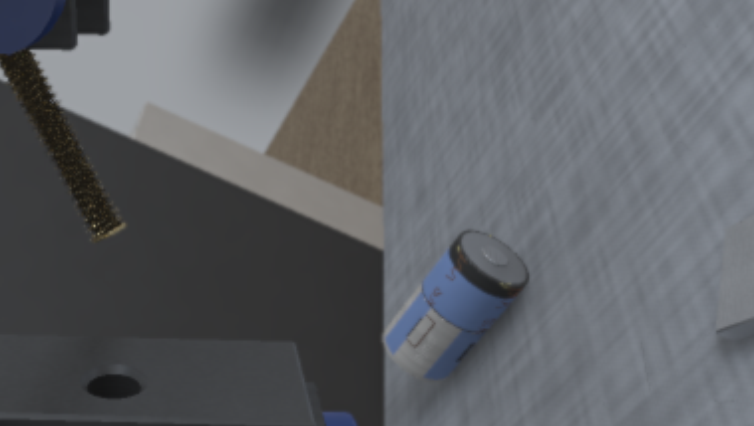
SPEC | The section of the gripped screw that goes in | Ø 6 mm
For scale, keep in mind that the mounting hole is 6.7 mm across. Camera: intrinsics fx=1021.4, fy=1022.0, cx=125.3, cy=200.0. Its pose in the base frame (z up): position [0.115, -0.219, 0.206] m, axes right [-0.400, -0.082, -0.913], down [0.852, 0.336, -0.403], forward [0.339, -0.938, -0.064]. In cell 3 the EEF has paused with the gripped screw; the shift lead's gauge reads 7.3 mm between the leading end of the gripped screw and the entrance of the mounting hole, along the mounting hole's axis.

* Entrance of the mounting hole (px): [113, 381]
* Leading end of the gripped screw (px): [110, 234]
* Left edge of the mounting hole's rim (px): [86, 381]
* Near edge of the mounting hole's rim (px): [113, 395]
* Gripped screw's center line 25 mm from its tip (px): [30, 85]
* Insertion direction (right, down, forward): [-0.01, 0.94, 0.34]
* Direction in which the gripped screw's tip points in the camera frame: [0.47, 0.88, 0.04]
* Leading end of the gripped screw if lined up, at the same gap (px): [114, 327]
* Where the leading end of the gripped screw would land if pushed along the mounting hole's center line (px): [110, 279]
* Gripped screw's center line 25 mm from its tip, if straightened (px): [110, 68]
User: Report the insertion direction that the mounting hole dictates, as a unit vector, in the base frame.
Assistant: [0.92, 0.00, -0.39]
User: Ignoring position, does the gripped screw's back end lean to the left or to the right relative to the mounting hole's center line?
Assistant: Left
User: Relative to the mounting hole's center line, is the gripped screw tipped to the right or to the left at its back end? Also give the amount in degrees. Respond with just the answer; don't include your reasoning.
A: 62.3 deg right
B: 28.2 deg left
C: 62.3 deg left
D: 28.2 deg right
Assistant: B
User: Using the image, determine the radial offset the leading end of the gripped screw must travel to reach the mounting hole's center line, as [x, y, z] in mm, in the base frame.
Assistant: [-1.3, 30.2, -3.1]
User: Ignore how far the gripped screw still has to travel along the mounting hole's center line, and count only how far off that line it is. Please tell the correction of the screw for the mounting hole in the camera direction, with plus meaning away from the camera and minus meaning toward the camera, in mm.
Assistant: -30.3 mm
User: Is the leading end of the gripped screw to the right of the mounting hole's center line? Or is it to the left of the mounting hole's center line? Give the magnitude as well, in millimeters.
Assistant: Left, 0.6 mm
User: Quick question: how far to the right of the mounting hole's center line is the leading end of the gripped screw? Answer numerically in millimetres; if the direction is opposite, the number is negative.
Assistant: -0.6
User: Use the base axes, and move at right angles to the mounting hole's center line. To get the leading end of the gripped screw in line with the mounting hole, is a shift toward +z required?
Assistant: No
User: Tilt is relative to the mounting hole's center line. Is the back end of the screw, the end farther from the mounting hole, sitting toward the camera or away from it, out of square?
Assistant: Away from it
